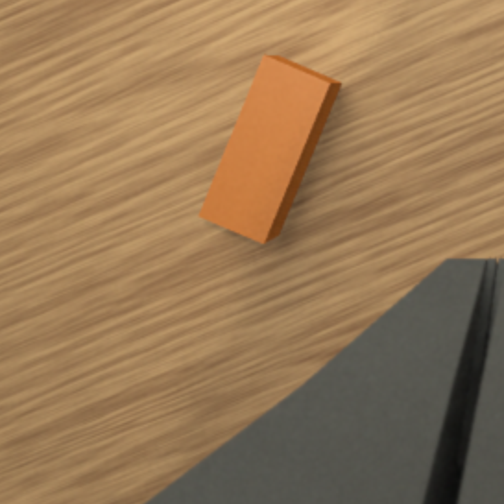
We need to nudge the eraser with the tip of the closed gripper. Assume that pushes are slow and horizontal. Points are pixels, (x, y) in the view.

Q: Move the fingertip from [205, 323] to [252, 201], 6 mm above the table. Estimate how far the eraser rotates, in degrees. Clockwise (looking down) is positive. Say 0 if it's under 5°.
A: 0

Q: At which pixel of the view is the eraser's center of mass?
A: [271, 148]
